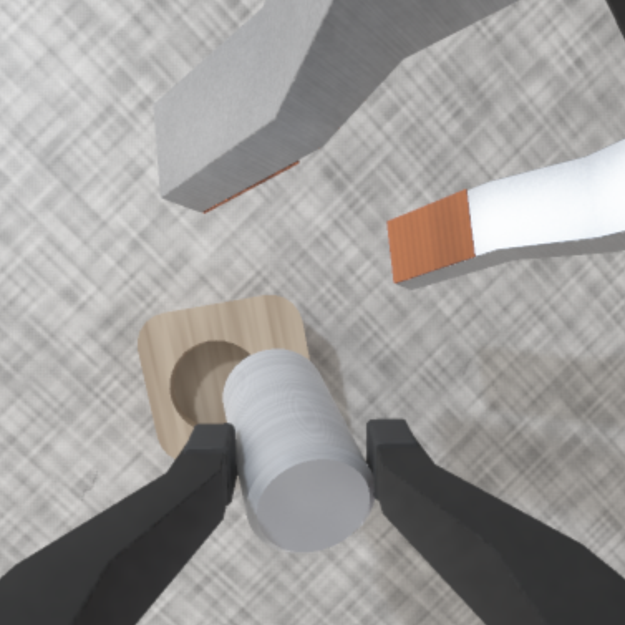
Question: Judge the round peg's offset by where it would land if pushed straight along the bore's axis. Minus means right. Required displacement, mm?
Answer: 17.5 mm

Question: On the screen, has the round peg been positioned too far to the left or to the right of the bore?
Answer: It has been positioned too far to the right.

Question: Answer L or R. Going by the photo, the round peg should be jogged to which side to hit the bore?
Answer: L

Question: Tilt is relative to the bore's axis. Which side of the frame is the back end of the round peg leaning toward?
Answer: Right

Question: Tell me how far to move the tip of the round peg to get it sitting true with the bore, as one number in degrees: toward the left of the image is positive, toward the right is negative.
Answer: -7°

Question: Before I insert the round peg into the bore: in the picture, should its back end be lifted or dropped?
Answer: Lifted

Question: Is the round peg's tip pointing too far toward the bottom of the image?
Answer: No
